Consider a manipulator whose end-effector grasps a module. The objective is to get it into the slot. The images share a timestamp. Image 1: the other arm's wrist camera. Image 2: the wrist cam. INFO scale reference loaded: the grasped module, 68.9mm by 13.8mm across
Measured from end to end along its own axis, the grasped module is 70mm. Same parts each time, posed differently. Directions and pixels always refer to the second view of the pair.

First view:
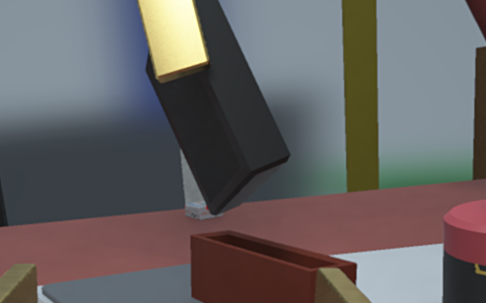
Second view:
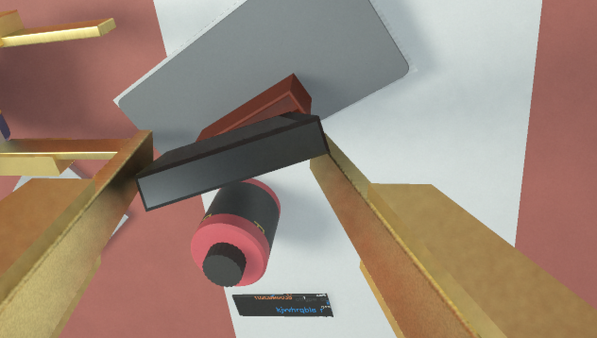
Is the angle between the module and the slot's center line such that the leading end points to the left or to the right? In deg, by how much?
left, 3°

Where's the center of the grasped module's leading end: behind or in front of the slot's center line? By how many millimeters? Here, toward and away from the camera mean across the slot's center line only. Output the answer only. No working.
in front, 5 mm

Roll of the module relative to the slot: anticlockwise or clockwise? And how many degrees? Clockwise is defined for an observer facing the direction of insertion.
clockwise, 17°

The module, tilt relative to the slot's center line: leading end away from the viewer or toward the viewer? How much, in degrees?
away, 28°

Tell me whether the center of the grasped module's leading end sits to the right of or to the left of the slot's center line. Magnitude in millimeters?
left, 6 mm

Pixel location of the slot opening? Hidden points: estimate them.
x=246, y=135

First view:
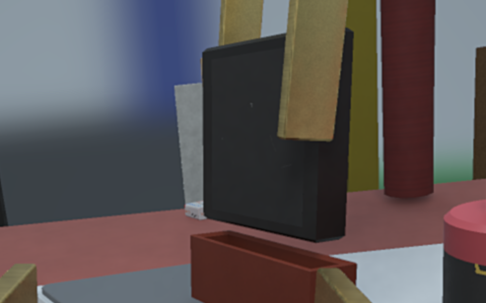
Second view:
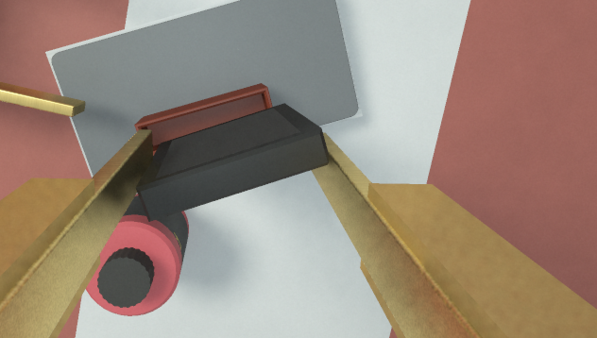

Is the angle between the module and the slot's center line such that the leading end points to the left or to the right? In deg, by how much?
0°

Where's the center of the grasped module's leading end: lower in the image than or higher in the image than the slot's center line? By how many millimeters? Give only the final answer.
lower, 5 mm

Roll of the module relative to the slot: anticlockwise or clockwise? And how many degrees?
anticlockwise, 2°

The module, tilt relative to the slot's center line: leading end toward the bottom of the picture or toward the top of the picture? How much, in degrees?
0°

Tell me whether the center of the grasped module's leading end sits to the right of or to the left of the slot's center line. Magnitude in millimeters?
right, 11 mm

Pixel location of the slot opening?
x=206, y=123

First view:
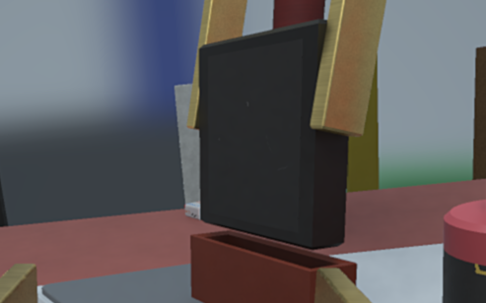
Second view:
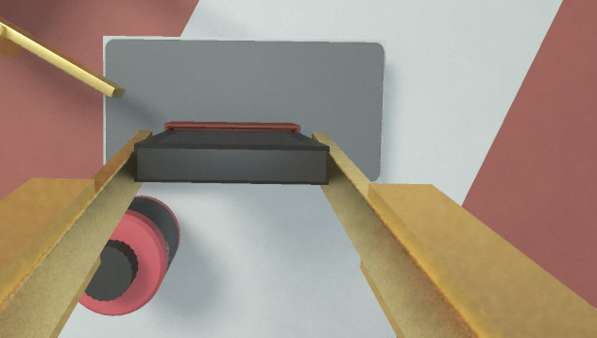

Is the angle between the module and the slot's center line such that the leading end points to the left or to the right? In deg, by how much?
0°

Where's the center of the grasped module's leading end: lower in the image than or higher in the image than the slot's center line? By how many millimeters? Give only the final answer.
0 mm

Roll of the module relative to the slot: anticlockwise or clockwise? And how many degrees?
0°

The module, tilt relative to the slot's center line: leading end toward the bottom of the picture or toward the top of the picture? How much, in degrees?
0°

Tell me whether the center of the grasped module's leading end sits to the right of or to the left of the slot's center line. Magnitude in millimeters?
0 mm

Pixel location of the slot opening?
x=231, y=142

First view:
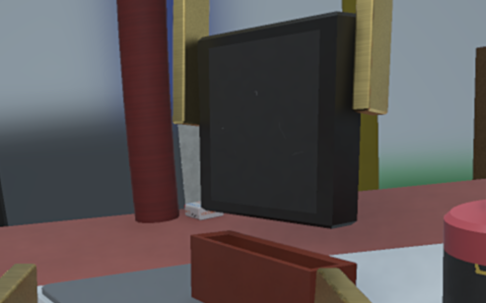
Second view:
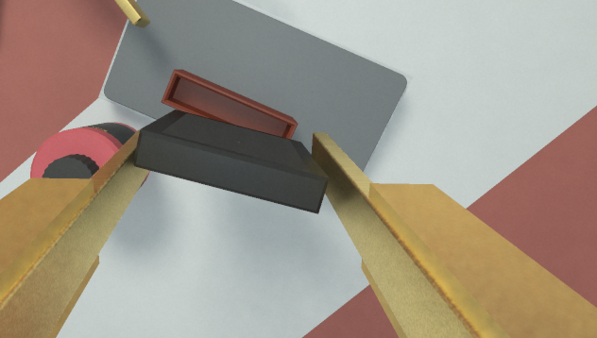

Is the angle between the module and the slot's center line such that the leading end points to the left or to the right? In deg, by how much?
0°

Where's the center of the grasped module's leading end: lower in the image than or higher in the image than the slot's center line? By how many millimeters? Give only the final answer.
lower, 12 mm

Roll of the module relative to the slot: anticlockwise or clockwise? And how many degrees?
anticlockwise, 9°

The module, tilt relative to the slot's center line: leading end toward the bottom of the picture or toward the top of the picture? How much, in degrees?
0°

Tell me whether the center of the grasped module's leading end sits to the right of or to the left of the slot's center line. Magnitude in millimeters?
right, 4 mm

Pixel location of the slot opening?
x=229, y=113

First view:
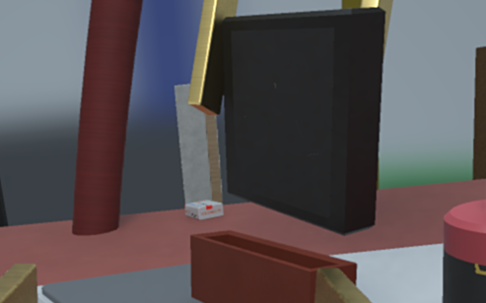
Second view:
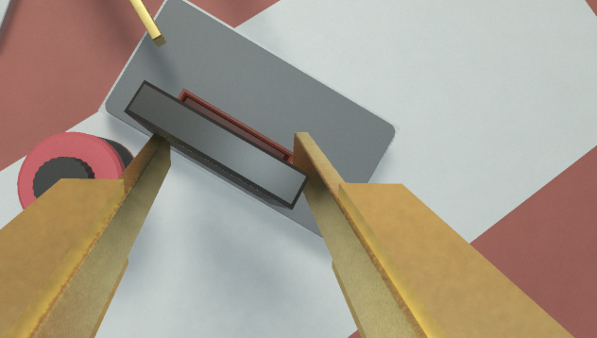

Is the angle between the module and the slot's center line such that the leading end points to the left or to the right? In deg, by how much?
right, 2°

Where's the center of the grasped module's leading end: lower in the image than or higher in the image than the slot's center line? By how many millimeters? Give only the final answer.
lower, 12 mm

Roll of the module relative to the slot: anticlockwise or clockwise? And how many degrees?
0°

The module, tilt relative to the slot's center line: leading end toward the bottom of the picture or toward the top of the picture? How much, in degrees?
down, 9°

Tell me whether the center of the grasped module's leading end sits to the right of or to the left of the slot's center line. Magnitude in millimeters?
left, 7 mm

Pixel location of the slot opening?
x=231, y=136

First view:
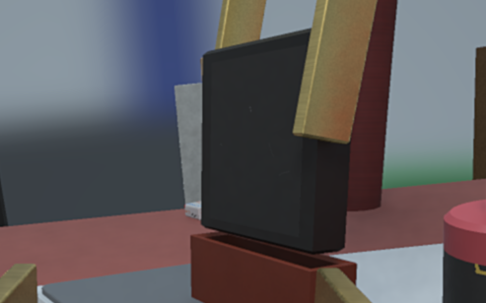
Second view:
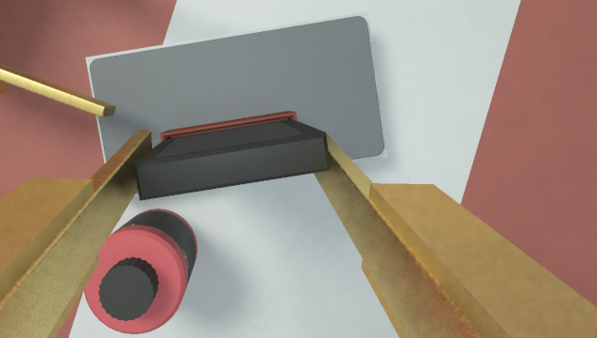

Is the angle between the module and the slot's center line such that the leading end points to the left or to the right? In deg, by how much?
left, 1°

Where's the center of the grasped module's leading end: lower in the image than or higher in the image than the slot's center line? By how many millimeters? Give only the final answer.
0 mm

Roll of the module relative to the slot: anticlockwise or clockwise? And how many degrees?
0°

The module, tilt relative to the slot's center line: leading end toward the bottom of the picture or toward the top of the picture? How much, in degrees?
up, 2°

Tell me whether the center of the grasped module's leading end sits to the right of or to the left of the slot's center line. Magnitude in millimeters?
0 mm

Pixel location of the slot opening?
x=230, y=140
